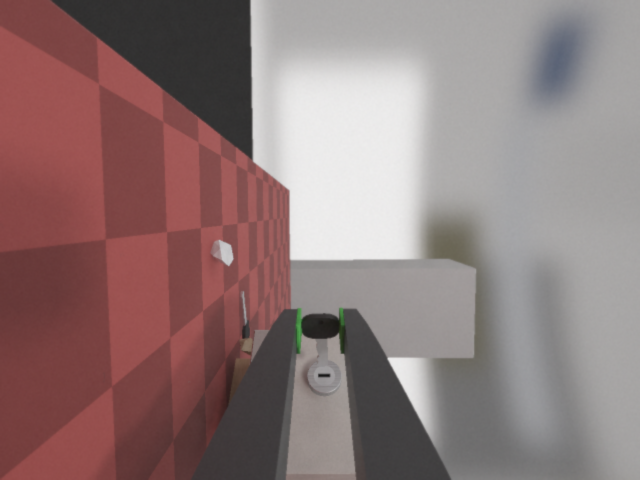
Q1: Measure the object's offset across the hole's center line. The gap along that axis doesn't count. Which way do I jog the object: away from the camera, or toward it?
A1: toward
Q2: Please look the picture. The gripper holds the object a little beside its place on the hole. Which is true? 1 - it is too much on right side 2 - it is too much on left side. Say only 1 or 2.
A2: 2
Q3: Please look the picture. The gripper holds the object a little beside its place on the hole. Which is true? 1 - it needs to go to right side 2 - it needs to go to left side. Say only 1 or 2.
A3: 1
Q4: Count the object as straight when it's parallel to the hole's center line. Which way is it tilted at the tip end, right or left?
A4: right
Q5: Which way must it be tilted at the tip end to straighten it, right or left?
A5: left
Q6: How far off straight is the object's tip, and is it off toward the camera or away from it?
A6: 2°, toward the camera
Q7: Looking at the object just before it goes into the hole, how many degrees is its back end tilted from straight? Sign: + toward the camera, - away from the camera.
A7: -2°
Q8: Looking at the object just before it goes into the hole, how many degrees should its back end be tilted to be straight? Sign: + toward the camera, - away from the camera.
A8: +2°
